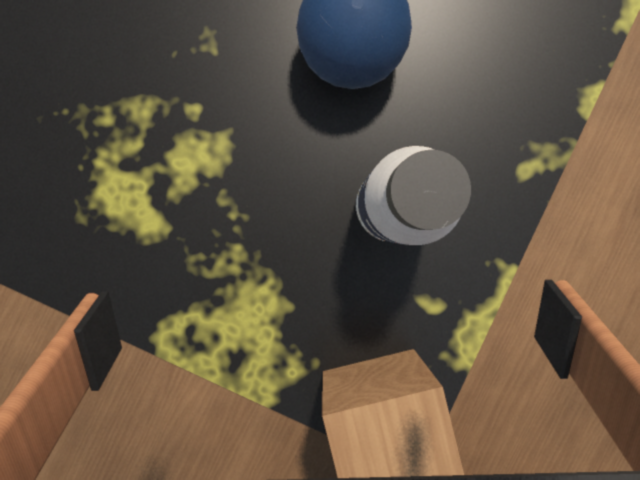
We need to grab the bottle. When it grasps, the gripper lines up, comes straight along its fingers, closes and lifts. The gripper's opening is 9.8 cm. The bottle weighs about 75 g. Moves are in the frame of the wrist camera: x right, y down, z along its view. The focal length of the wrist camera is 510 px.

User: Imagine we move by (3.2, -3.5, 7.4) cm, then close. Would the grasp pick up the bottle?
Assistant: Yes

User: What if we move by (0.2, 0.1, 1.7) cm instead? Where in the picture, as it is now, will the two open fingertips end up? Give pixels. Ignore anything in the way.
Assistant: (149, 313) and (517, 303)

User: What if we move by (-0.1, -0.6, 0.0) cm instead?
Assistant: (111, 292) and (533, 280)
